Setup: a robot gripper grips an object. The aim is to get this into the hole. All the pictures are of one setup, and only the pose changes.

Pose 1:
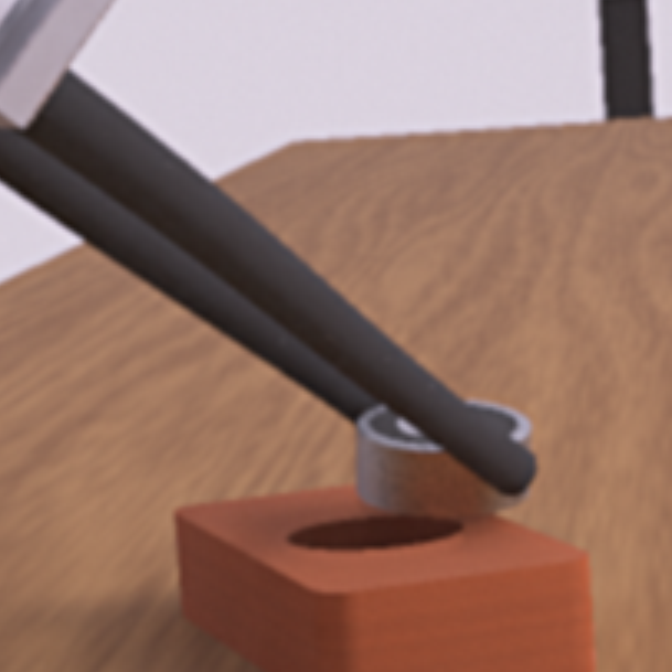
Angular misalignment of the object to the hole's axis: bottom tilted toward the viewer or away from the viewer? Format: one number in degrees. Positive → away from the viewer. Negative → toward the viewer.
9
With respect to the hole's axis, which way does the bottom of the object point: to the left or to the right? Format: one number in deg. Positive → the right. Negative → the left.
-4

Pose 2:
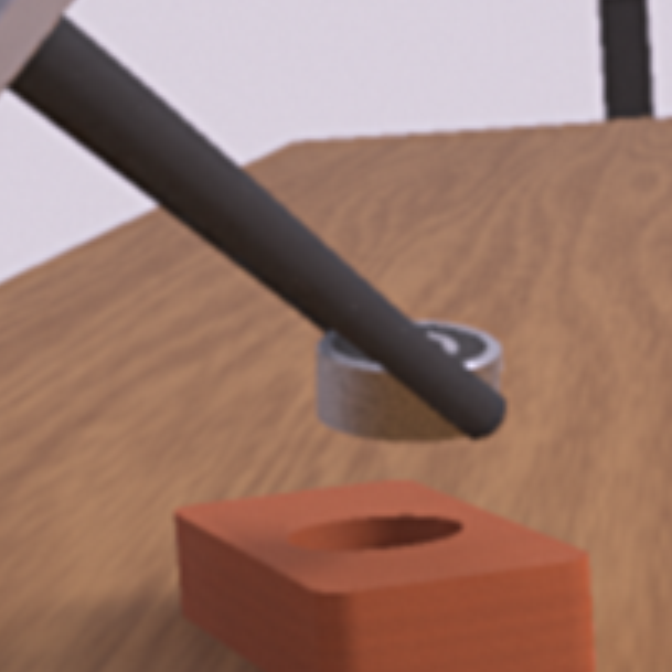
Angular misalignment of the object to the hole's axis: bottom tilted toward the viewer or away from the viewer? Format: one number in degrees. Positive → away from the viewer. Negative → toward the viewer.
9
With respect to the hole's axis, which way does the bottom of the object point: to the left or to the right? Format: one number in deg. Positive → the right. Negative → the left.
-5

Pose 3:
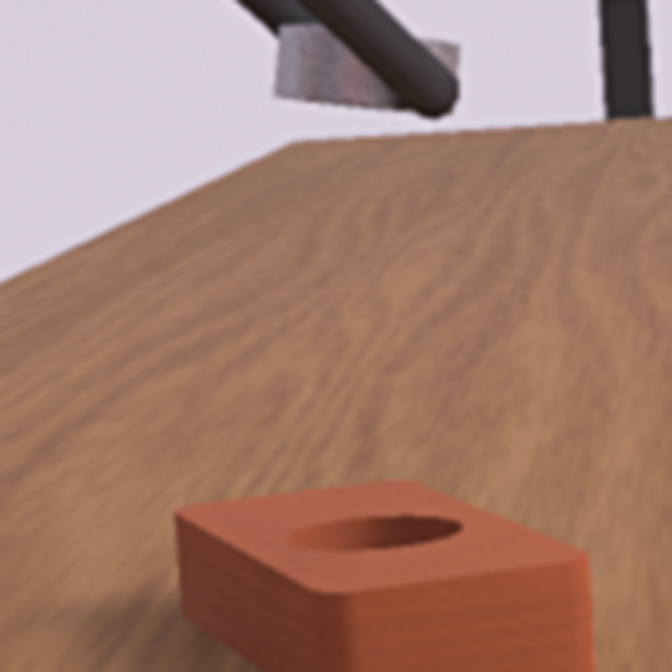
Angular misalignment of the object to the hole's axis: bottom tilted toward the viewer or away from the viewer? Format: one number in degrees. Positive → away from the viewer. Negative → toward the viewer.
-4
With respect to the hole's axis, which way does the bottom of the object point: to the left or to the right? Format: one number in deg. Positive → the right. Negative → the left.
-10

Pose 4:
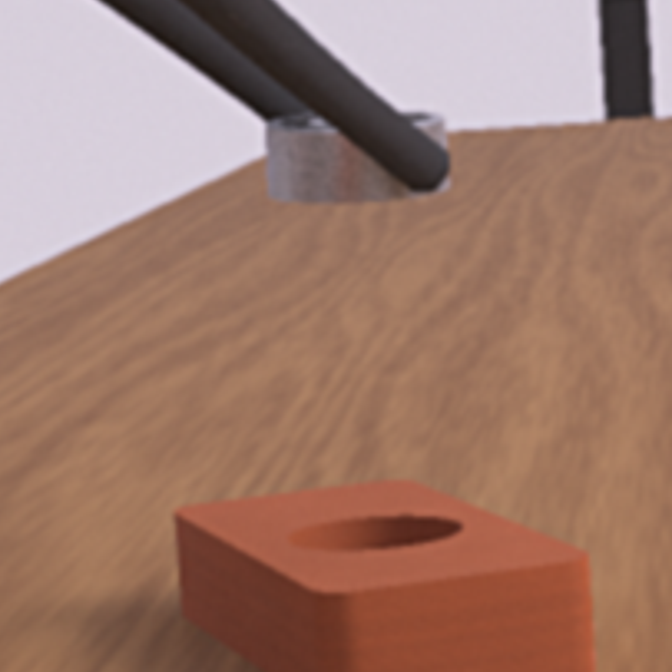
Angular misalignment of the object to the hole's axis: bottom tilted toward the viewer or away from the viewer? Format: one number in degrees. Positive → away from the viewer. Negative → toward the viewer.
3
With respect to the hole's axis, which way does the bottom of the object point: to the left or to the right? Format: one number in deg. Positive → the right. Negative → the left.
-1

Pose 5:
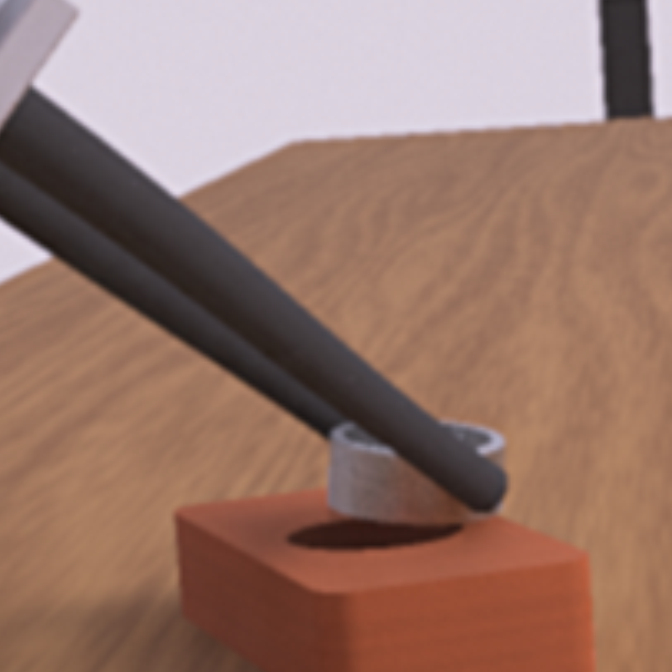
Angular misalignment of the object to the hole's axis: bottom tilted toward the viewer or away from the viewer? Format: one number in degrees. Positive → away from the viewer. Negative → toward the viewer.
3
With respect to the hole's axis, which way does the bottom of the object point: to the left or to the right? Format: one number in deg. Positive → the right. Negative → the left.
-6

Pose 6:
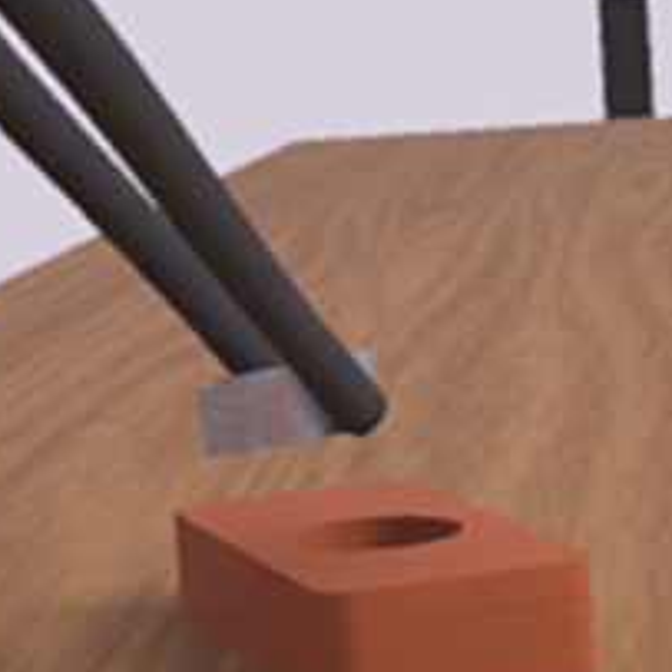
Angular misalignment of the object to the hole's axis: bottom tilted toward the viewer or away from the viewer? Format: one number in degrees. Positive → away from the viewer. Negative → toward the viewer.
-6
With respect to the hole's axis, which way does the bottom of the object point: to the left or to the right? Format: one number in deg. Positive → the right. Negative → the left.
7
